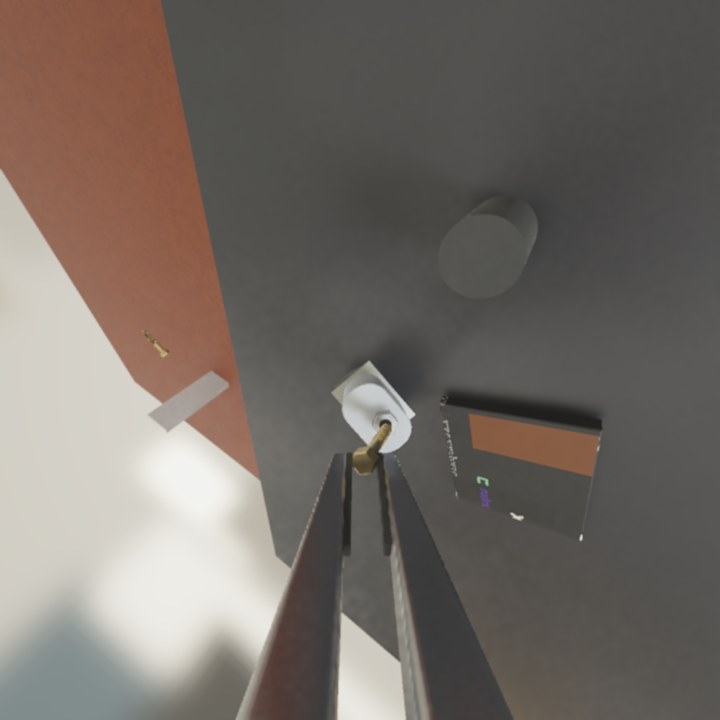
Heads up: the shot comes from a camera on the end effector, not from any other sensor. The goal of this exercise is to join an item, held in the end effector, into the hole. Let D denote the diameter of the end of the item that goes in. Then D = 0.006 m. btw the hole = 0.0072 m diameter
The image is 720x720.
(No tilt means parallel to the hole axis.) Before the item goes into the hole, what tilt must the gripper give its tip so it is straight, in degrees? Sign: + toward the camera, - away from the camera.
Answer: +8°
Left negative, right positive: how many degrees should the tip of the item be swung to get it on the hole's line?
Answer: -19°
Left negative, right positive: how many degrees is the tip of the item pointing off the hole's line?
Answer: 19°
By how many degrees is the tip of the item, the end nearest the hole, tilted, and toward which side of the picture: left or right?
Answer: 19° to the right
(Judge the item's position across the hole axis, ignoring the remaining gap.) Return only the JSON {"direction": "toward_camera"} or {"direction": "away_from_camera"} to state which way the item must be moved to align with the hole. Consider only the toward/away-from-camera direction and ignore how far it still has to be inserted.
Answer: {"direction": "toward_camera"}
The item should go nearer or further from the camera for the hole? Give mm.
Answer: Nearer, 1.1 mm.
